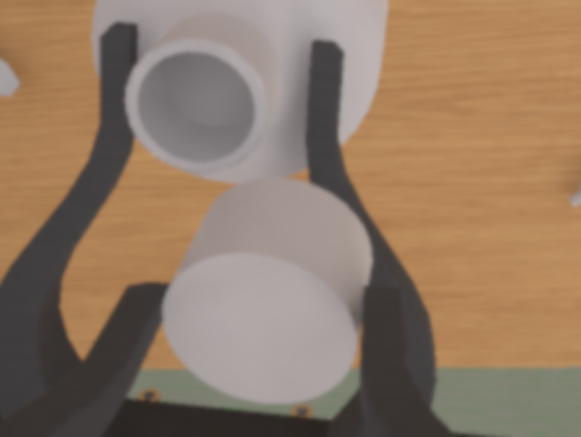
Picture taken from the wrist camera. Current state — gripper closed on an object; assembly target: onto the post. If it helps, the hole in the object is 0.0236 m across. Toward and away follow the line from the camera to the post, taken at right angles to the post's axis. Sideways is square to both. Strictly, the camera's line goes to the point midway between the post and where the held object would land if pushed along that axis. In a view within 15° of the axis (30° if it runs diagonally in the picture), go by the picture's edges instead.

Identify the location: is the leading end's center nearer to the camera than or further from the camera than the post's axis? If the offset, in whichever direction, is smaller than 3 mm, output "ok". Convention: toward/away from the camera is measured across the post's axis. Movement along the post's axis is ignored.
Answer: further
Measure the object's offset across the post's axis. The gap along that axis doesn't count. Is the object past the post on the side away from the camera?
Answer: Yes
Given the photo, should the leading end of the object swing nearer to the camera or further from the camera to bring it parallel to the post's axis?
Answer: further
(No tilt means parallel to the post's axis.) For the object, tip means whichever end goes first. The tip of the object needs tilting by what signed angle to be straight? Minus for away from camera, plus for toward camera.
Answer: -9.0°
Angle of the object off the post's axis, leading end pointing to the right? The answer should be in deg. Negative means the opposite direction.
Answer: 0.6
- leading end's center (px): (285, 248)
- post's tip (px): (196, 108)
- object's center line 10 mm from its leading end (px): (270, 295)
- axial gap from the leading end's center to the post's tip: 4.3 mm
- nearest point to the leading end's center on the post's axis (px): (188, 119)
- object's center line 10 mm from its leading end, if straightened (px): (274, 287)
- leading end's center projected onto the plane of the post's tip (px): (289, 233)
